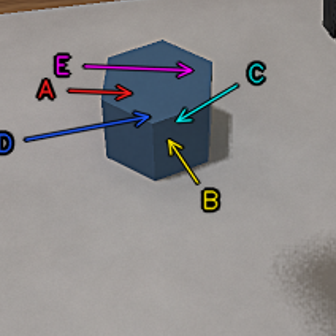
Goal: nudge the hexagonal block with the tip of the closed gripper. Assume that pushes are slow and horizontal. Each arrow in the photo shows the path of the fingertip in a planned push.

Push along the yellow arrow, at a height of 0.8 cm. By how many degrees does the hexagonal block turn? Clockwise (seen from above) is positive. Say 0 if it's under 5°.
0
